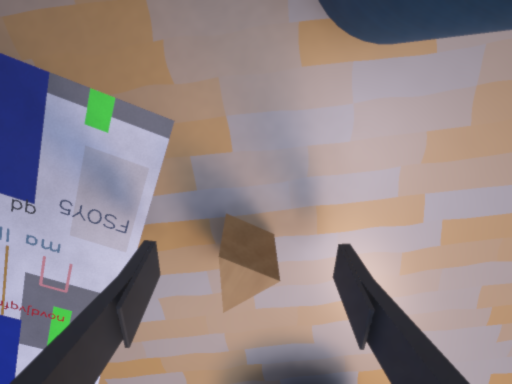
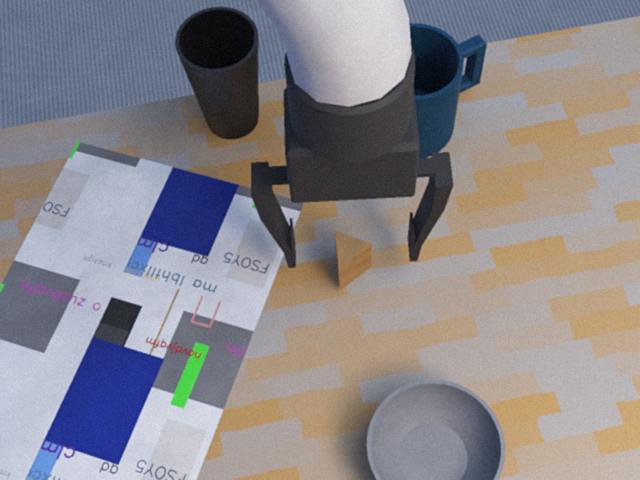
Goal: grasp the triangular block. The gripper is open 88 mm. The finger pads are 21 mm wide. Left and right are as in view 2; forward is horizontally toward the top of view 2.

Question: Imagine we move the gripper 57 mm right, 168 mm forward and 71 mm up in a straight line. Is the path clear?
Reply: No
